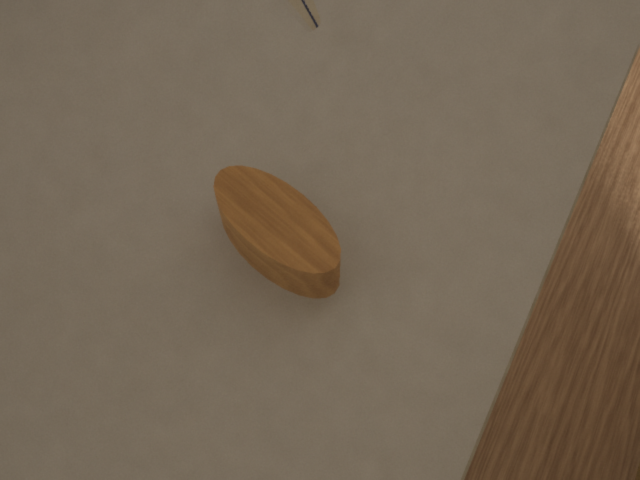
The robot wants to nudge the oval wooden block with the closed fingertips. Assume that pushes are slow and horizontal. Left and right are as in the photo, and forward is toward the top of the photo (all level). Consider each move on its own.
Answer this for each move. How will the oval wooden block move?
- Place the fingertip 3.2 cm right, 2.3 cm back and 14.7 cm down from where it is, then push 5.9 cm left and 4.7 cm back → It slides, and turns clockwise by about 55° (seen from above).
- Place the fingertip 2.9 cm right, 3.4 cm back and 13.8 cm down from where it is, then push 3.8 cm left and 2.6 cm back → It slides, and turns clockwise by about 30° (seen from above).
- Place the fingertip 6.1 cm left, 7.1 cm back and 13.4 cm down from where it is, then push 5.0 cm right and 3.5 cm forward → It slides, and turns counterclockwise by about 20° (seen from above).
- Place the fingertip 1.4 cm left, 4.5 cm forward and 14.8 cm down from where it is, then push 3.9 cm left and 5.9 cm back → It slides, and turns counterclockwise by about 25° (seen from above).
